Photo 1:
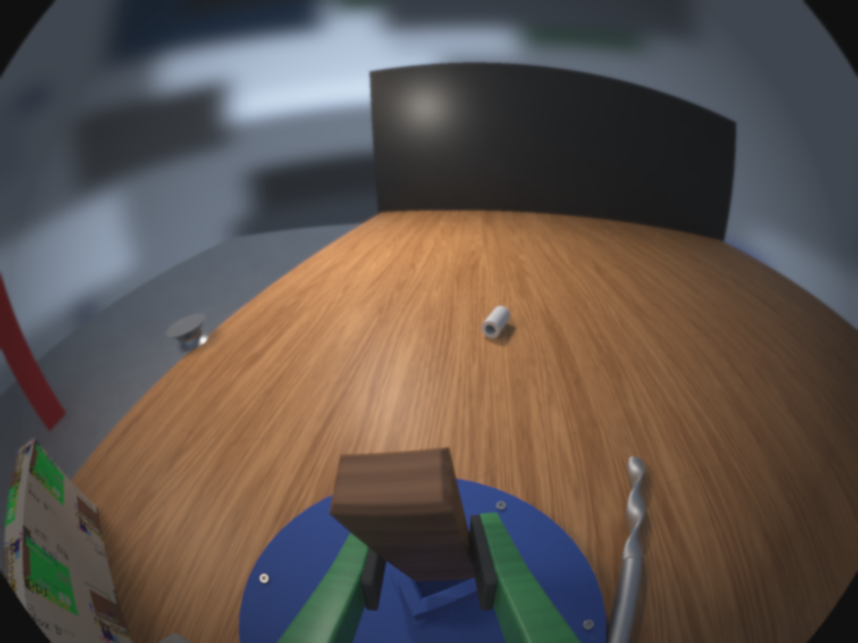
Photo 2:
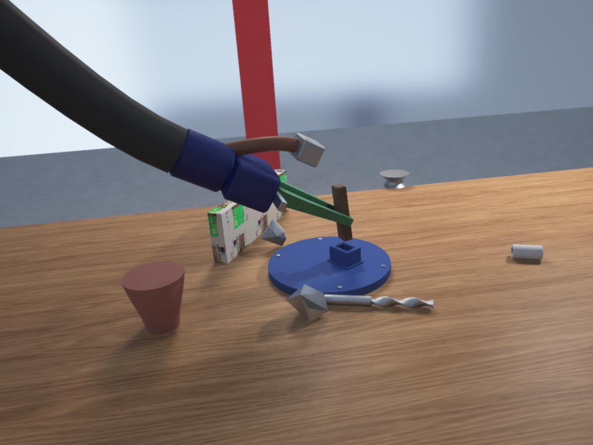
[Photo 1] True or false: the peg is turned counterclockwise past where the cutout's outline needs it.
False

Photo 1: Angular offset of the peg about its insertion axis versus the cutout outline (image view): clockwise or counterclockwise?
clockwise

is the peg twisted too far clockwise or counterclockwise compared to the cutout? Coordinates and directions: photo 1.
clockwise

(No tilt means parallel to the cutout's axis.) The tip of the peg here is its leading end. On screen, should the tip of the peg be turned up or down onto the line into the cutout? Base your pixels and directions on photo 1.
down

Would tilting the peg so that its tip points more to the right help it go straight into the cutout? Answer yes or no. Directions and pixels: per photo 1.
no

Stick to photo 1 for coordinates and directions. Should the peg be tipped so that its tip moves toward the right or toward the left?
Its tip should move toward the left.

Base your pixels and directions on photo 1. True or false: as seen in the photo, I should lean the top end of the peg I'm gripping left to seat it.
False

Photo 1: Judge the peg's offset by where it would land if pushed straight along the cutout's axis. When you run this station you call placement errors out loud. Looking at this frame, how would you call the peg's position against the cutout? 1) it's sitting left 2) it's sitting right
2

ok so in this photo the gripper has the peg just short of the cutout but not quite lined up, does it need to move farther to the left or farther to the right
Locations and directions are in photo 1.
farther to the left
